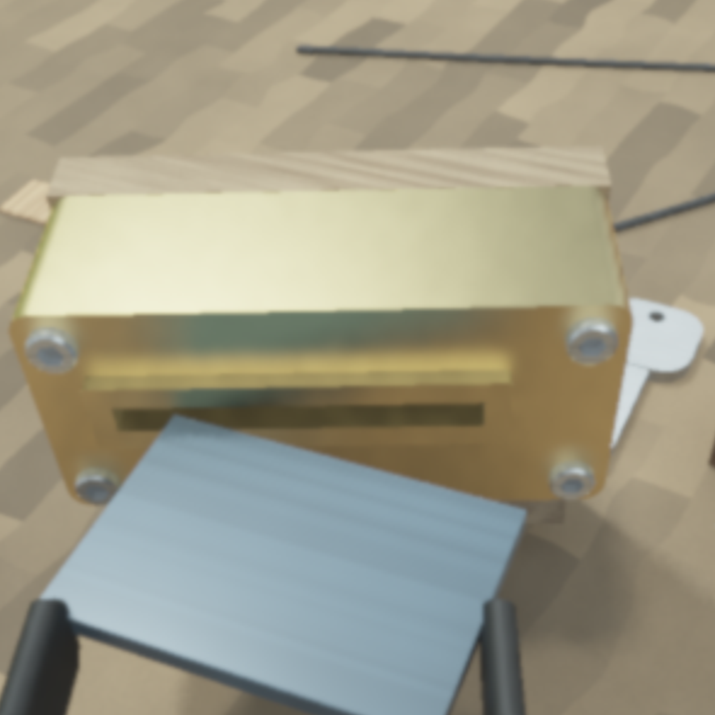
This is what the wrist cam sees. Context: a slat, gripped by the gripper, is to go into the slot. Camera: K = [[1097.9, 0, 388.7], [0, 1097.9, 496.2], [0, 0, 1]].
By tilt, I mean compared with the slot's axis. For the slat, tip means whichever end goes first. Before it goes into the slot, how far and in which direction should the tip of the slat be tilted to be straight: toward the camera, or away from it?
2° away from the camera
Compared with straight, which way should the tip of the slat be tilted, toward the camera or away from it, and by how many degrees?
Away from the camera, 2°
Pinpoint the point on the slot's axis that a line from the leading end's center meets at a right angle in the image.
(294, 465)
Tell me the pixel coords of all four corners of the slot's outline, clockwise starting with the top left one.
(111, 408), (485, 402), (484, 425), (118, 431)
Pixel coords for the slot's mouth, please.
(298, 417)
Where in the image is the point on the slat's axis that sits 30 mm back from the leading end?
(247, 639)
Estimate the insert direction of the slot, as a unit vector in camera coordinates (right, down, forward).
[0.01, -0.75, 0.66]
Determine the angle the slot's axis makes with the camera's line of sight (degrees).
45°
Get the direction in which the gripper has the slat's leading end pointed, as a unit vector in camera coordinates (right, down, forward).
[0.36, -0.70, 0.61]
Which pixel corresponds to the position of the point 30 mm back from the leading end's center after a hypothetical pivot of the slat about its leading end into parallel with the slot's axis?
(335, 653)
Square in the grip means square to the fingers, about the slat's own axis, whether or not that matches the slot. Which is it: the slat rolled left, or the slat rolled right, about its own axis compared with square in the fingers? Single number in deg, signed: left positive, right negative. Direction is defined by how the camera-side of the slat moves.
1
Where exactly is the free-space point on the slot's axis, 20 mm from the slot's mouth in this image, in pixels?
(289, 525)
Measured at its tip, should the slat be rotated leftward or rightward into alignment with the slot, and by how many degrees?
Leftward, 21°
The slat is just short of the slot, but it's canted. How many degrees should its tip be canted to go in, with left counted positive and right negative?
+21°
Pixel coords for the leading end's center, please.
(344, 469)
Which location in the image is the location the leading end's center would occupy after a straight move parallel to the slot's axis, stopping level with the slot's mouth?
(346, 421)
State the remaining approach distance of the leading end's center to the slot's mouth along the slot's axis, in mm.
9 mm
